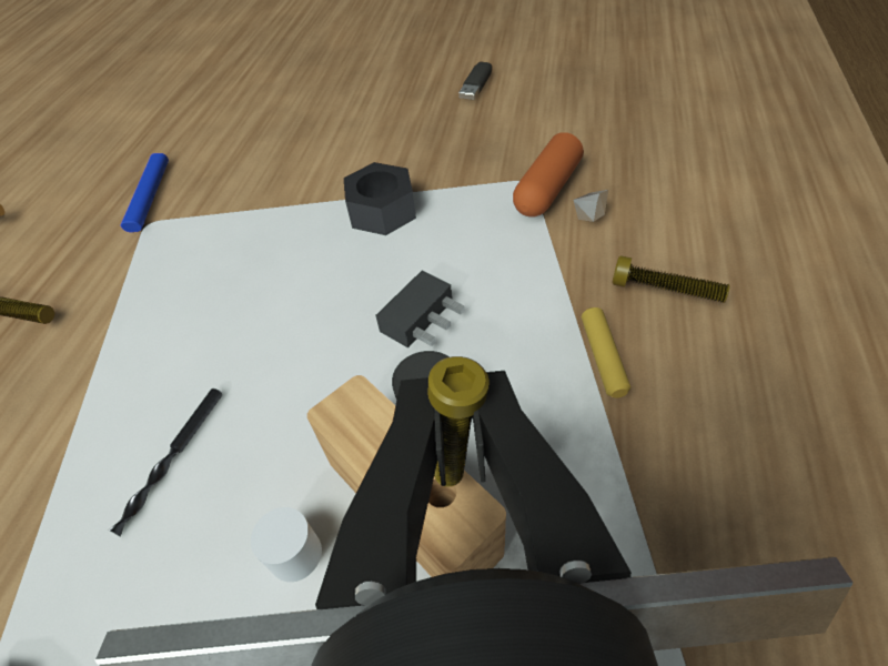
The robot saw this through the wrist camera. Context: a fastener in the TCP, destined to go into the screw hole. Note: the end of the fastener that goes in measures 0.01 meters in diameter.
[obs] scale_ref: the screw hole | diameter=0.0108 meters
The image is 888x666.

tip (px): (448, 473)
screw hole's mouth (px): (440, 492)
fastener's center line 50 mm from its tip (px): (457, 388)
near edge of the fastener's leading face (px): (450, 487)
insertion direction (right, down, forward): [0.05, 0.63, 0.78]
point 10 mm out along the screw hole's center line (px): (438, 480)
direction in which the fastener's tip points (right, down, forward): [-0.06, 0.63, 0.77]
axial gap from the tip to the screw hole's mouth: 11 mm
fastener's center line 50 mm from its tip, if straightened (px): (436, 389)
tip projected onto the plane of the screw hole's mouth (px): (450, 487)
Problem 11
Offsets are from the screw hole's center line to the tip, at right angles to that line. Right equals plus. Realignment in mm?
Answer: -4 mm
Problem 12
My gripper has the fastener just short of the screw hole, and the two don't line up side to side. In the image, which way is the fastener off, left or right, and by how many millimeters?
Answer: Right, 4 mm
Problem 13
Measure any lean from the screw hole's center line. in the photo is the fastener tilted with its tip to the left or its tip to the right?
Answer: left
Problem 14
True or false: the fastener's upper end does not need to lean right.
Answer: true
